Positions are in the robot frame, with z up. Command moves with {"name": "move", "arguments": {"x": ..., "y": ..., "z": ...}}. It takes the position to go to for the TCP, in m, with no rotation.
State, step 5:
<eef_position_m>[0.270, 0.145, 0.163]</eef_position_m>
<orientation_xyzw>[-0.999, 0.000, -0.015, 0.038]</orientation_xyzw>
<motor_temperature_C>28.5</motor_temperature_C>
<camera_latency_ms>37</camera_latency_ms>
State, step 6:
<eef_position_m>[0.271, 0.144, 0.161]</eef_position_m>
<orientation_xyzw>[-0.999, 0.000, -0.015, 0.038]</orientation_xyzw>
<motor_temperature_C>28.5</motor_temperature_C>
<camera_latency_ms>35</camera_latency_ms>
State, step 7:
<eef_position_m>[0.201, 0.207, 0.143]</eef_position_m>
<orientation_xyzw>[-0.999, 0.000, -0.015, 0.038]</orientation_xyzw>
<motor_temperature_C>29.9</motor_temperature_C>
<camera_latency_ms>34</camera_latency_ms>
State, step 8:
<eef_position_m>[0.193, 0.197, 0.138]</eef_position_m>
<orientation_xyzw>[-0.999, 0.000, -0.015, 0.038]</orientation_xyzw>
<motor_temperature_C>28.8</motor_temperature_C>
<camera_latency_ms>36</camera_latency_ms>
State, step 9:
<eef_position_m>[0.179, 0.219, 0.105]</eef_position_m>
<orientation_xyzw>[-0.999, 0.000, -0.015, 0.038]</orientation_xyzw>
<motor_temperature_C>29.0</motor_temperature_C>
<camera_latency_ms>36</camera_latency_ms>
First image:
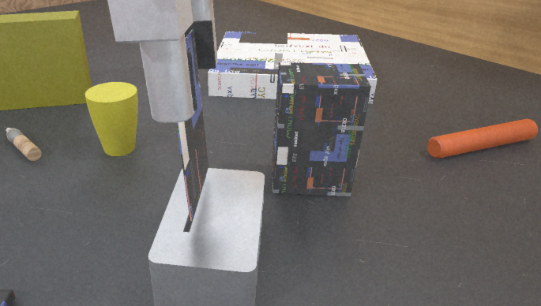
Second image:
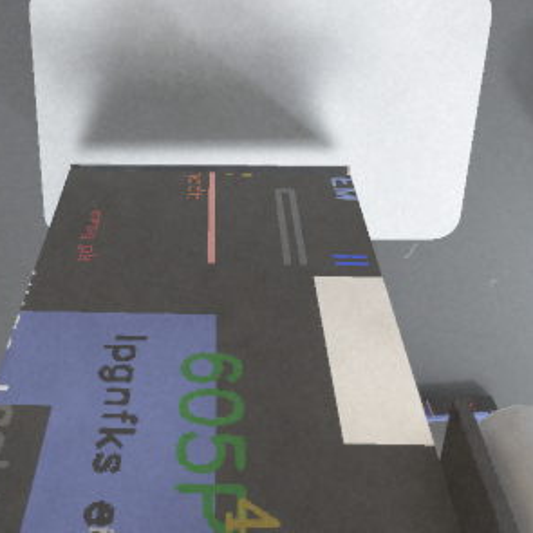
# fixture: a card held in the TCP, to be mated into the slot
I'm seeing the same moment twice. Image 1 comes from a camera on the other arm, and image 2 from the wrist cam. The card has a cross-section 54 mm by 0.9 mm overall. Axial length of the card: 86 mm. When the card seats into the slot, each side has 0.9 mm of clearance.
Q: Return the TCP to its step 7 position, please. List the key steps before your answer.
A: Now at [0.179, 0.219, 0.105]
Move by [0.022, -0.012, 0.038]
x: 0.179 + 0.022 = 0.201
y: 0.219 - 0.012 = 0.207
z: 0.105 + 0.038 = 0.143
=> {"name": "move", "arguments": {"x": 0.201, "y": 0.207, "z": 0.143}}
